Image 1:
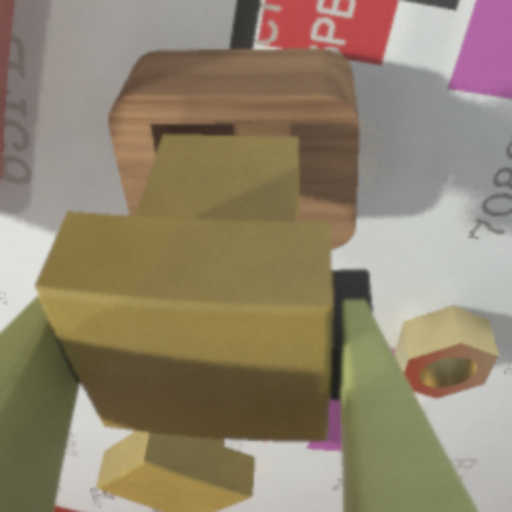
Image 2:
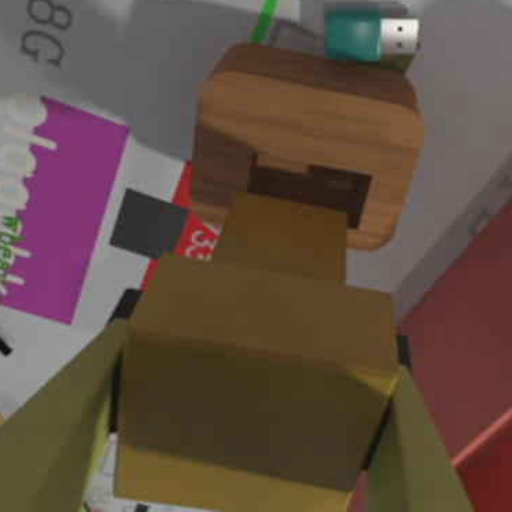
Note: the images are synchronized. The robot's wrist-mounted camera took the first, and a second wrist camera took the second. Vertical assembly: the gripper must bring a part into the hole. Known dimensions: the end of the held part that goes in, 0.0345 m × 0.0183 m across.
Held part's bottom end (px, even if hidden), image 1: [232, 161]
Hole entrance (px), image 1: [222, 157]
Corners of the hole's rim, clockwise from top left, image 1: [149, 123], [290, 124], [293, 188], [161, 186]
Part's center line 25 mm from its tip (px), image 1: [221, 228]
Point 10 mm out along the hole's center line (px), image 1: [218, 179]
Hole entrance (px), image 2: [307, 193]
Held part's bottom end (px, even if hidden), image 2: [287, 223]
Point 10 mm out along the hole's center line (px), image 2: [304, 212]
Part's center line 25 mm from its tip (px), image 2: [275, 281]
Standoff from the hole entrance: 9.5 mm
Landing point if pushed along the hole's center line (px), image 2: [290, 204]
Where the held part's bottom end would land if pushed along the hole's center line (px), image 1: [236, 140]
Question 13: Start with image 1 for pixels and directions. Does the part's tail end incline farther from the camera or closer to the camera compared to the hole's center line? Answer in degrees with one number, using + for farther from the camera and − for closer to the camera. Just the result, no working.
+1
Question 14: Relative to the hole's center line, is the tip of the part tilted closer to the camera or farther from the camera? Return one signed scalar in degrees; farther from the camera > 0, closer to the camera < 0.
-1
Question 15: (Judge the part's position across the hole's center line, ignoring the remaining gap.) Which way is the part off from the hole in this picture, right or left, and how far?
Right, 2.9 mm
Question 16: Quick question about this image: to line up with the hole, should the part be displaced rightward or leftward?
It should be displaced leftward.
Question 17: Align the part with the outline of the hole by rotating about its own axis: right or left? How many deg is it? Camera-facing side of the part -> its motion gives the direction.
1° left
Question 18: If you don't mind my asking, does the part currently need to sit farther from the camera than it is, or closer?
farther
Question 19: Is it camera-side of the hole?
Yes.
